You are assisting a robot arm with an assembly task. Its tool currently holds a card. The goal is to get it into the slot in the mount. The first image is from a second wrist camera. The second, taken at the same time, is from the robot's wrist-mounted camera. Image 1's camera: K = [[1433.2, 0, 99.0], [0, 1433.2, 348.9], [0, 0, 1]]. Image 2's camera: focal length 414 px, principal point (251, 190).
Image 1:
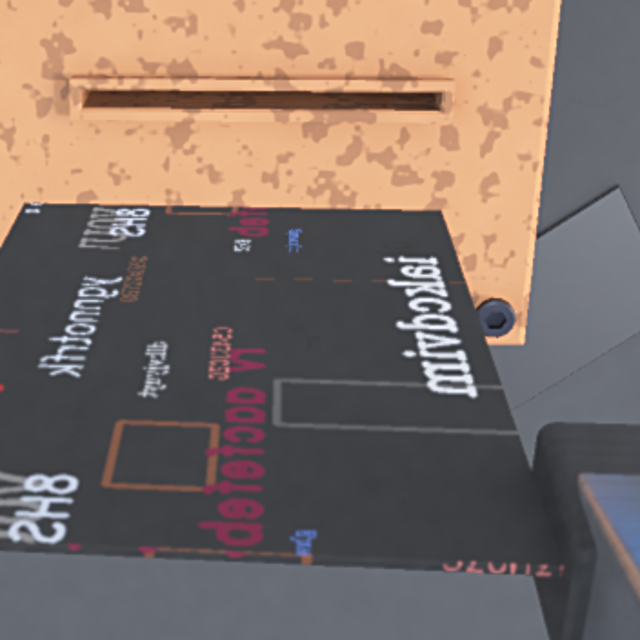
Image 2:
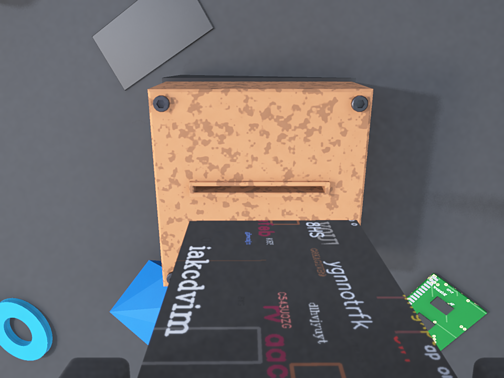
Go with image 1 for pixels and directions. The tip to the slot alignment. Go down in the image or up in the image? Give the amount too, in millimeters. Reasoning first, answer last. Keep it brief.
Tip at (229, 209), slot at (259, 100)
Gap along the axis ≈ 43.3 mm
Pushed straight in, it lands at (235, 126)
Its miss has a component of 26.3 px down in the image
Scale that way ≈ 6.27 px/mm
Offset = 26.3 / 6.27 = 4.2 mm
Answer: 4.2 mm up

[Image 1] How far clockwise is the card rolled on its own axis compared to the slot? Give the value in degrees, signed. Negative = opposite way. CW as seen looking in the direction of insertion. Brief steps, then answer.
Across its tip, its midline runs from (34, 205) to (430, 212)
Matched to the slot, that would run from (34, 205) to (430, 212)
So it's rolled about 0°
Answer: 0

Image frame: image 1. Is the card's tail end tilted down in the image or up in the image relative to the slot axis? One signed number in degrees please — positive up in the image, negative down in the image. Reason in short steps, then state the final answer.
Tip at (229, 209)
50 mm back along its center line: (214, 363)
If it were straight, that would be at (219, 362)
The difference has a component of 1.5 px down in the image
At about 9.34 px/mm, that's 1.5 / 9.34 = 0.2 mm
Its tail end leans asin(0.2 / 50) = 0° that way
Answer: 0
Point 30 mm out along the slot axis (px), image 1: (259, 151)
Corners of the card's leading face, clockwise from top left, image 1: (34, 202), (430, 209), (430, 216), (35, 209)
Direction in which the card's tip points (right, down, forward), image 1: [0.11, -0.39, 0.91]
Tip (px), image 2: (273, 221)
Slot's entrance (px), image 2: (259, 189)
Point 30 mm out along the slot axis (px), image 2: (260, 217)
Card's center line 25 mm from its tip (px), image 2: (278, 258)
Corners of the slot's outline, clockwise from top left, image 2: (193, 186), (325, 186), (324, 192), (193, 192)
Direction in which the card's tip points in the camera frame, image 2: [-0.01, -0.32, 0.95]
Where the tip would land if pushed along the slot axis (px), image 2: (268, 180)
